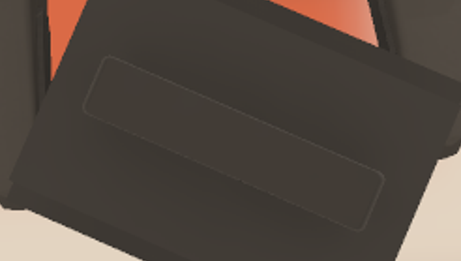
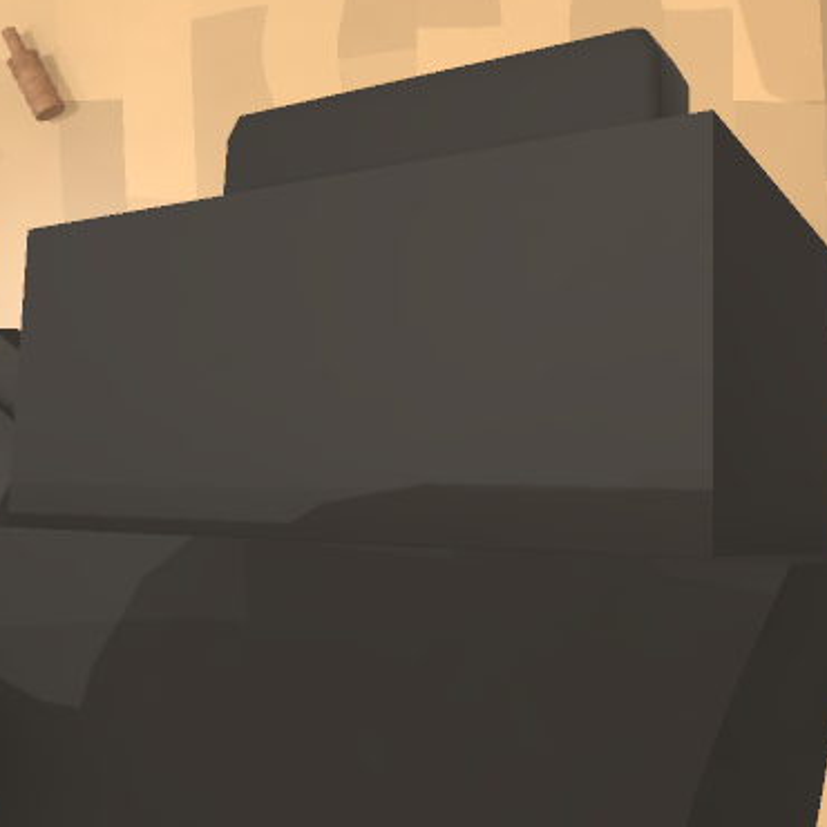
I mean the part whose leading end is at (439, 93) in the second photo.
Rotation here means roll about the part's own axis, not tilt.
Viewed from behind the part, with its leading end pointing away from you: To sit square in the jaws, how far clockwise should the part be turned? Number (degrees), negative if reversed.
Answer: 30

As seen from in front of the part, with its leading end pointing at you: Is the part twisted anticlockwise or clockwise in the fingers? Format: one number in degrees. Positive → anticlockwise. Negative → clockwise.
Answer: -30

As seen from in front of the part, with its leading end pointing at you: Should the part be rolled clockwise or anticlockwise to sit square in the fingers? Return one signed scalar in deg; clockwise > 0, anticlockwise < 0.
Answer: -30

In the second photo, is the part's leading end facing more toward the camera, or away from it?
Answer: Away
